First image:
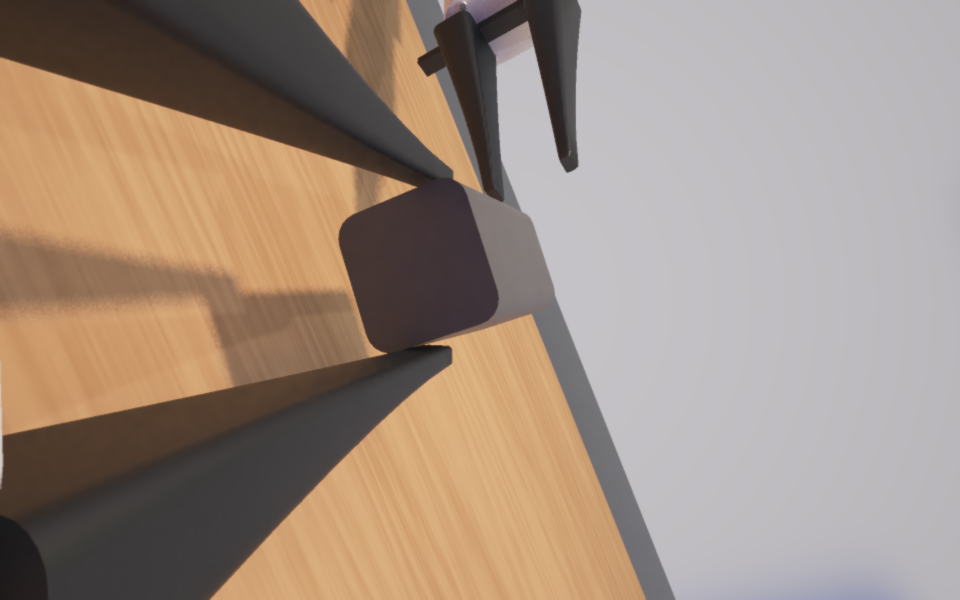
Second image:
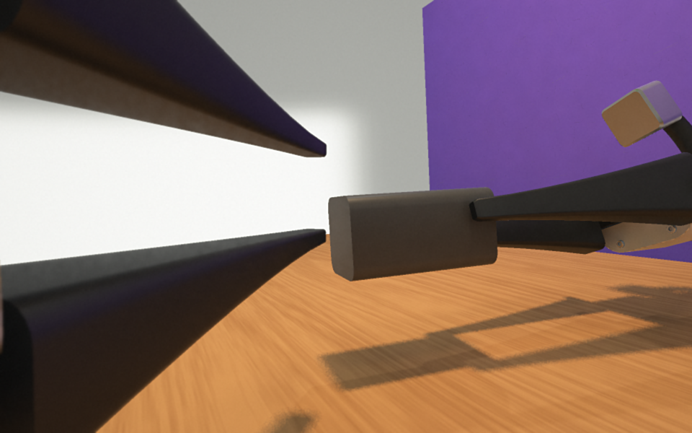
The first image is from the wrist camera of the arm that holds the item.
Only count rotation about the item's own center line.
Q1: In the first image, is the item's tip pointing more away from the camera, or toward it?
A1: away

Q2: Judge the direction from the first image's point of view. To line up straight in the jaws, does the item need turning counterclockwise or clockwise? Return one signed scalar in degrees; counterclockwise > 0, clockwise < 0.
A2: -19

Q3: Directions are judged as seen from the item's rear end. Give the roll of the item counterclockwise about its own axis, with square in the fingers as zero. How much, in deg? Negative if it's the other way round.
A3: 19

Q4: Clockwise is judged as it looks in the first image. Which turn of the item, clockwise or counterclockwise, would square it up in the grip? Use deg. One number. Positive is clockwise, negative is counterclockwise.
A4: 19
